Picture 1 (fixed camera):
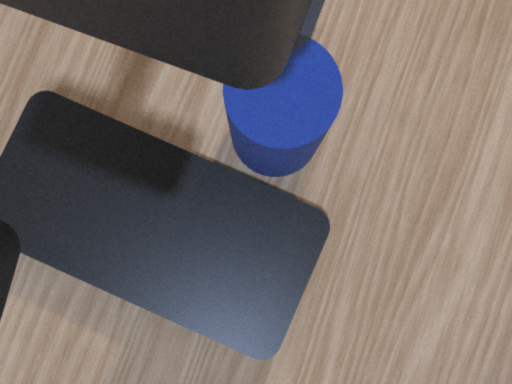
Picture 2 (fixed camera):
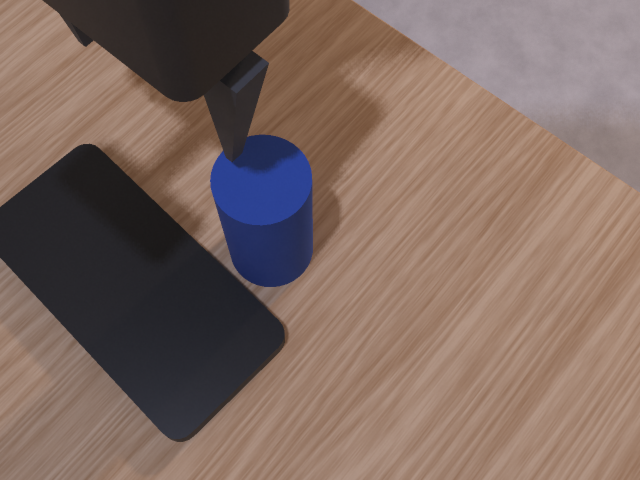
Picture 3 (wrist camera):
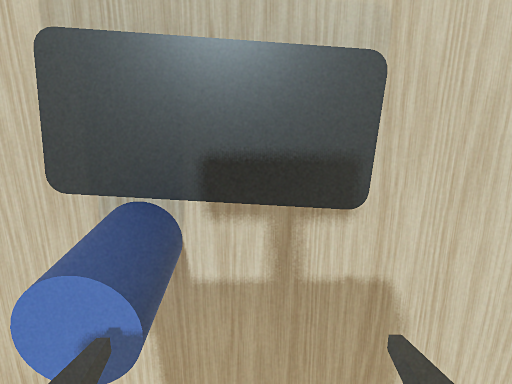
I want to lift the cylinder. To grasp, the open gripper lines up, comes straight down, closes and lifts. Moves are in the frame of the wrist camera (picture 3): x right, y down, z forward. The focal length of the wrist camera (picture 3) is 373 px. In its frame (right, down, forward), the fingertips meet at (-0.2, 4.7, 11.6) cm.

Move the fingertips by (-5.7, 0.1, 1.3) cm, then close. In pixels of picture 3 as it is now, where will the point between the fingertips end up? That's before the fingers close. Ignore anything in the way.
(85, 330)

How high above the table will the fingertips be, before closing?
7.2 cm

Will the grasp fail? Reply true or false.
false

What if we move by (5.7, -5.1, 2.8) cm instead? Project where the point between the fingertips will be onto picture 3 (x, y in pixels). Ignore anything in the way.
(398, 181)

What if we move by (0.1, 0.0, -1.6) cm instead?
(251, 366)
